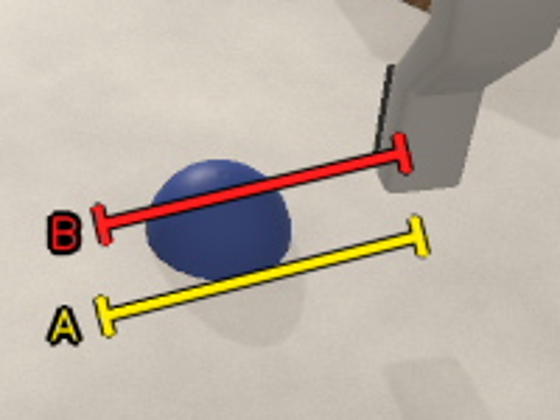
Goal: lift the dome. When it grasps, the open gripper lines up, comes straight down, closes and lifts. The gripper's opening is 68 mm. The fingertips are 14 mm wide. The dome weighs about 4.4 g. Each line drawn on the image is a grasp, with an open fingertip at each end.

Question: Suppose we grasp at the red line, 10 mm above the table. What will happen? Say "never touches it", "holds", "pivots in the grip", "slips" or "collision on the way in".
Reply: slips
